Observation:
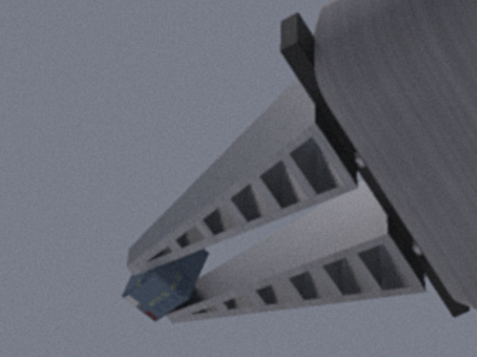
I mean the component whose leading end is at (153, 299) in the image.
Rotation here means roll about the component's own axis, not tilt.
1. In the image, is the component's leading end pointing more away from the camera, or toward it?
toward
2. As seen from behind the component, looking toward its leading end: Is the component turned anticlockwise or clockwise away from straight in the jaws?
clockwise
